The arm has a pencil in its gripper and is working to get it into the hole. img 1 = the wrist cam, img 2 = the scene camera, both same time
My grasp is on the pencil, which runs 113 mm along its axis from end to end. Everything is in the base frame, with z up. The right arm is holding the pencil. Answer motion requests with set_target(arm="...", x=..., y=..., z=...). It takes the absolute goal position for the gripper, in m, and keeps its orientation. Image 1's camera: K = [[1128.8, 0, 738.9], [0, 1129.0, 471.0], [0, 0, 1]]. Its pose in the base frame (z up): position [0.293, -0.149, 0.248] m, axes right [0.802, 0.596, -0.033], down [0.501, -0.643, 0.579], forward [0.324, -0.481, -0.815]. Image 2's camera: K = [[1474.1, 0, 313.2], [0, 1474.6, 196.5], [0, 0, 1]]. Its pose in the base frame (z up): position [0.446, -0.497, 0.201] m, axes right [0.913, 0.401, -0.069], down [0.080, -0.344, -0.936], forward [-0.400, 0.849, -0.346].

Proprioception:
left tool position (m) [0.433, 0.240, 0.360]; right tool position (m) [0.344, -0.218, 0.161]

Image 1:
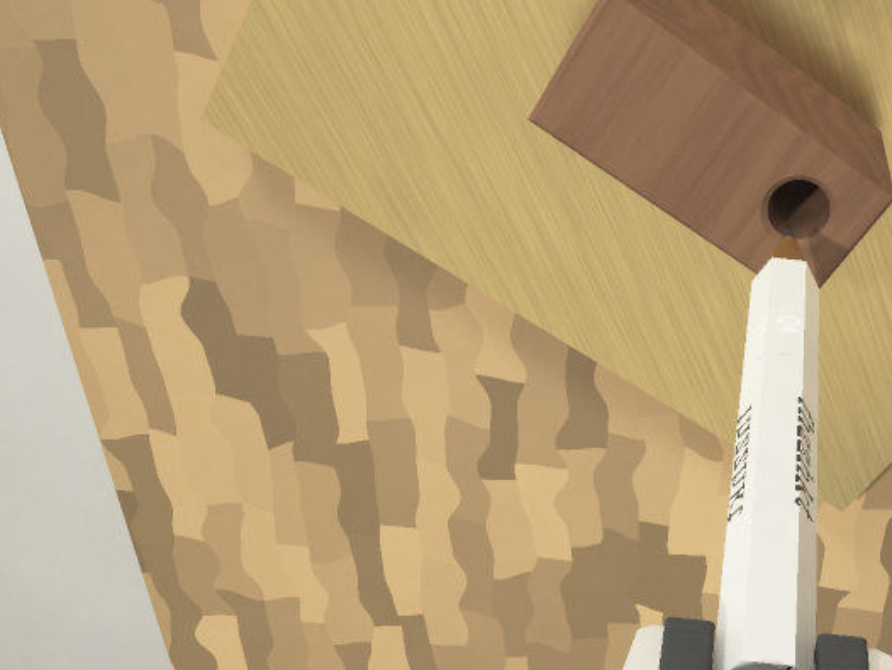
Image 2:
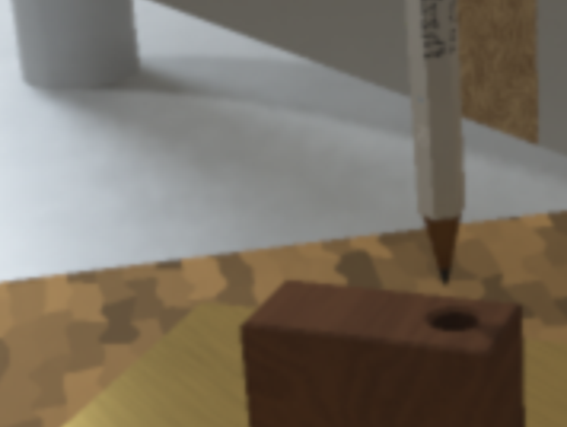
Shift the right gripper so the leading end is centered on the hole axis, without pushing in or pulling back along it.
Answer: set_target(arm="right", x=0.346, y=-0.217, z=0.161)
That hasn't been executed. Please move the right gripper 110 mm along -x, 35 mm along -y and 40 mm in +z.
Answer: set_target(arm="right", x=0.234, y=-0.253, z=0.201)
